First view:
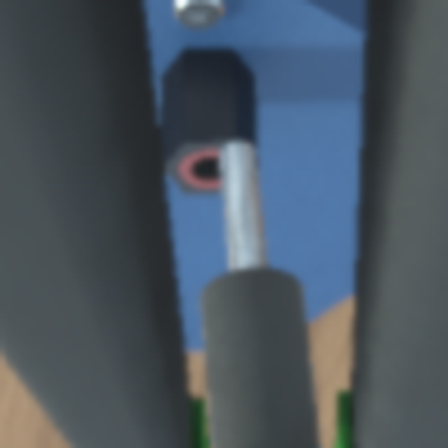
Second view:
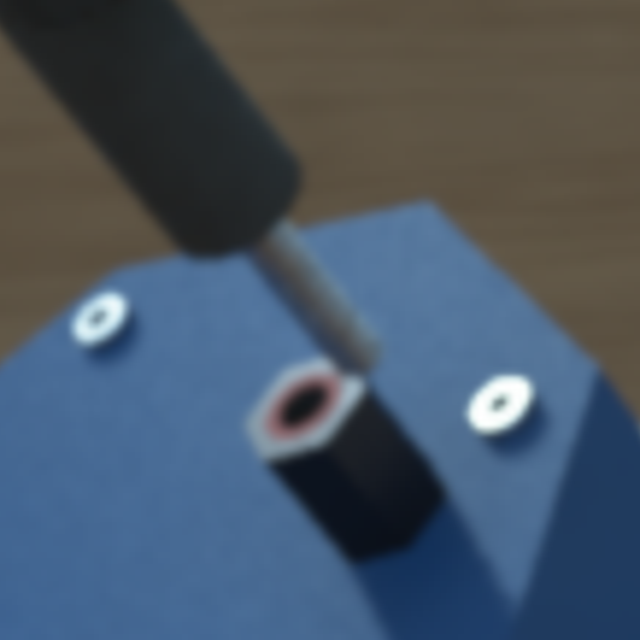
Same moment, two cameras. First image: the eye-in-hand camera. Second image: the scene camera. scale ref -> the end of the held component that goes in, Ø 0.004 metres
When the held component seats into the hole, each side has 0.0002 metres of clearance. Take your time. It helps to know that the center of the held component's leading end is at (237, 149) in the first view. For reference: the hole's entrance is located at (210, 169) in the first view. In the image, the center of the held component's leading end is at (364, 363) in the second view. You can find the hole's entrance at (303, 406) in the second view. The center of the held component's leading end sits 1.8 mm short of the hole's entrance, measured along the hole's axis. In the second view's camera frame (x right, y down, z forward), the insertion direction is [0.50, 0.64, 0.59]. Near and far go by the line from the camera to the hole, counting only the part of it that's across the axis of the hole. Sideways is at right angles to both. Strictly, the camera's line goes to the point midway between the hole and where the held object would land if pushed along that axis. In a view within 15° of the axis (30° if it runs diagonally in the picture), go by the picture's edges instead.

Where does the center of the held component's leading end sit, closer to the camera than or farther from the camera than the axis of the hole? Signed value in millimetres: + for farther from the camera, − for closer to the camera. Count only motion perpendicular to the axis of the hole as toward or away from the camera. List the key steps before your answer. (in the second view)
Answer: The second view: tip at (364, 363), hole at (303, 406)
The first view: tip at (237, 149), hole at (210, 169)
Let g be the gap along the axis, d the offset away from the second view's camera, and s the offset to the right in the second view
s ≈ 5.4 mm
In the second view it looks -0.4 mm out along the axis: 0.83 g + 0.56 d - 0.01 s = -0.4
In the first view it looks 2.9 mm across the axis (right is positive): -1.0 d - 0.07 s = 2.9
Solving: g = 1.8 mm, d = -3.3 mm
=> -3.3

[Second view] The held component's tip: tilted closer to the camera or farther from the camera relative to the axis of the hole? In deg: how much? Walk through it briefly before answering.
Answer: If it were straight, the held component would be seen about 56° from end-on
It's seen about 53° from end-on
Its back end leans 56 - 53 = 3° closer to the camera, so its tip points farther from the camera
=> Farther, 3°
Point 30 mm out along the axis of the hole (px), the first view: (216, 412)
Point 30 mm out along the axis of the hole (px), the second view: (80, 128)
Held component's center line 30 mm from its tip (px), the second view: (148, 90)
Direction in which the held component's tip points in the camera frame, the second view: [0.48, 0.61, 0.63]
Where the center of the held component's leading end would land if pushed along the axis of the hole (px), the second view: (377, 379)
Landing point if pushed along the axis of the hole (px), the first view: (237, 135)

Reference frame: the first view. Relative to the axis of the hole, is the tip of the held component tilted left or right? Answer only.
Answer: Left

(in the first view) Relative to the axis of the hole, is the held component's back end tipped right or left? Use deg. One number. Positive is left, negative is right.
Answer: -3
